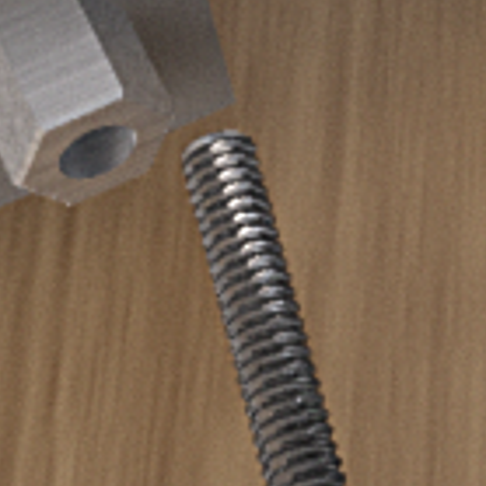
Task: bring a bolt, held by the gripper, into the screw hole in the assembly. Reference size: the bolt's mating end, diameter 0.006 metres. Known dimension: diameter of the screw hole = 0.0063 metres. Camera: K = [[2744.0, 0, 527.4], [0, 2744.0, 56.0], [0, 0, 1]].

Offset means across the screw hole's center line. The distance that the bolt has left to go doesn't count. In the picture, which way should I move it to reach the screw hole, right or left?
left

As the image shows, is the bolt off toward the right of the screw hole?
Yes

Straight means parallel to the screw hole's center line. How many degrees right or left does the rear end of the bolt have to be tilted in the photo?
10.7° right.

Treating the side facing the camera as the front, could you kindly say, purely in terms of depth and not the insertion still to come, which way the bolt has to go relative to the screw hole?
Toward the front

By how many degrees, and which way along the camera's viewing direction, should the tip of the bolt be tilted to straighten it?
2.6° away from the camera

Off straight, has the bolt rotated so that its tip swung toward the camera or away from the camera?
Toward the camera
